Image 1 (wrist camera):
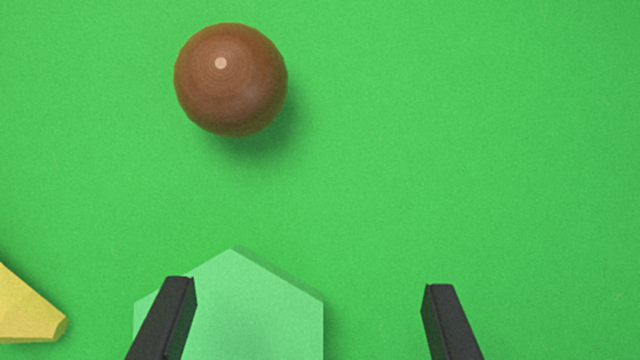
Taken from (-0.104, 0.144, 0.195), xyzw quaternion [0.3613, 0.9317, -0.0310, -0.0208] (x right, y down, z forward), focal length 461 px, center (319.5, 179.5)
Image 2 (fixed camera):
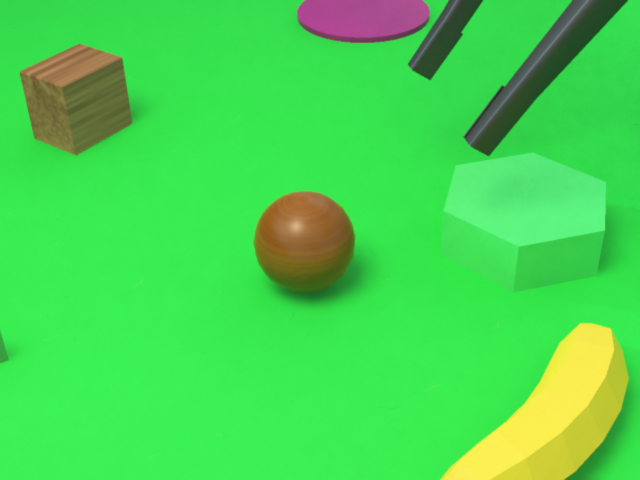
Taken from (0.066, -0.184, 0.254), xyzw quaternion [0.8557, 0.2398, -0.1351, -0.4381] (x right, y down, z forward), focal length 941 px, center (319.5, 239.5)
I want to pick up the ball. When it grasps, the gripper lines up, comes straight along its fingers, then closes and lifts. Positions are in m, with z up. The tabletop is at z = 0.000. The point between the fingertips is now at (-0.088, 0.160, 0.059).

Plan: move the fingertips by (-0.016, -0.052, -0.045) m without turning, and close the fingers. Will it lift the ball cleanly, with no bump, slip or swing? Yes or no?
No

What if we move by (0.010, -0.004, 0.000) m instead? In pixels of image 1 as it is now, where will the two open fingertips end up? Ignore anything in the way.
(162, 303) and (390, 310)

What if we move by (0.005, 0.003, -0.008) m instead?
(194, 305) and (409, 311)

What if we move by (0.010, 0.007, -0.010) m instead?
(194, 322) and (406, 328)

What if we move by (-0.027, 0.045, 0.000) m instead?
(370, 344) and (596, 350)
